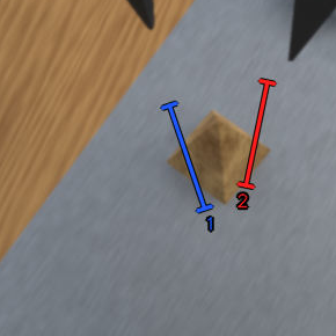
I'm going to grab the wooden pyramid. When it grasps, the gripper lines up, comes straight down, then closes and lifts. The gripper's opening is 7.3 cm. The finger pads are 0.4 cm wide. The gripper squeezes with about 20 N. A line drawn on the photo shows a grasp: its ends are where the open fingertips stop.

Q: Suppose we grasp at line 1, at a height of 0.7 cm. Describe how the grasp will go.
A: It slips out of the fingers as they lift.
